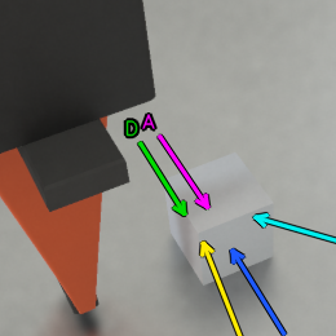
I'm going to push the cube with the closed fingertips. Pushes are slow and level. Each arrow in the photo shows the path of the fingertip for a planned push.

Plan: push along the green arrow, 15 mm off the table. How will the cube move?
It slides, and turns counterclockwise by about 45° (seen from above).
